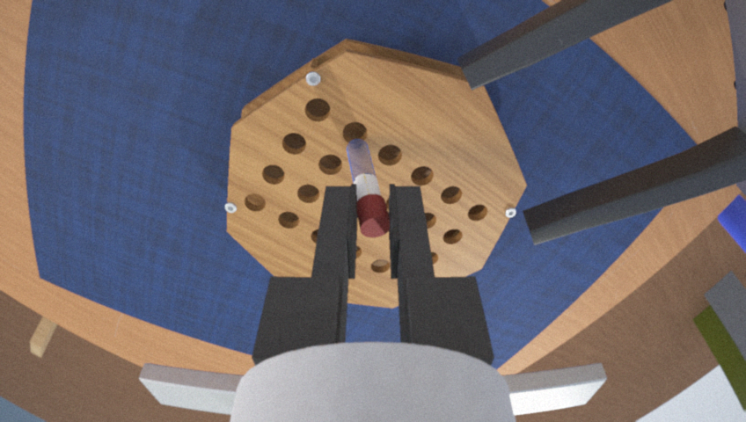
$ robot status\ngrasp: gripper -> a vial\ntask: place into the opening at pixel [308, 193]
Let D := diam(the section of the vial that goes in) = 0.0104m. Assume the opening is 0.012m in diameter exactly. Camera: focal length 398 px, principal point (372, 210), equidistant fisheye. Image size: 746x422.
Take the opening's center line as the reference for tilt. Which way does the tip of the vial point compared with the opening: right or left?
Left
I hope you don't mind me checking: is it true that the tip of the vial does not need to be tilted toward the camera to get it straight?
Yes
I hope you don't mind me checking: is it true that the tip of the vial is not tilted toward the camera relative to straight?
No
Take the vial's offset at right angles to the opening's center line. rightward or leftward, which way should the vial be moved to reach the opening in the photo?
leftward
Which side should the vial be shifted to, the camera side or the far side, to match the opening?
The far side, 31 mm.
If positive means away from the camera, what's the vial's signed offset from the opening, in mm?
-31 mm
